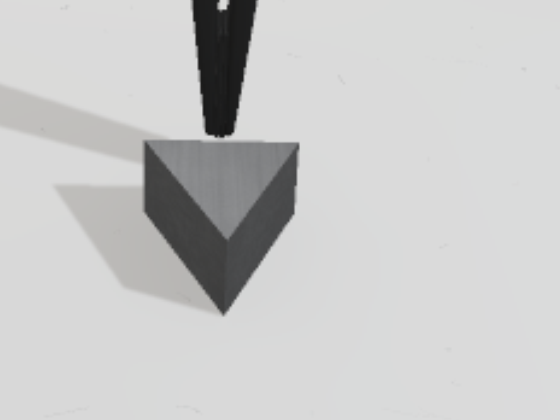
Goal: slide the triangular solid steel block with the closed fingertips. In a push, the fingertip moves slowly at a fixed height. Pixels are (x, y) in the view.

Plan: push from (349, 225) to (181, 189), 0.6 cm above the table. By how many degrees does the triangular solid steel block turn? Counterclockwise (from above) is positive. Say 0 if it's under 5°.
67
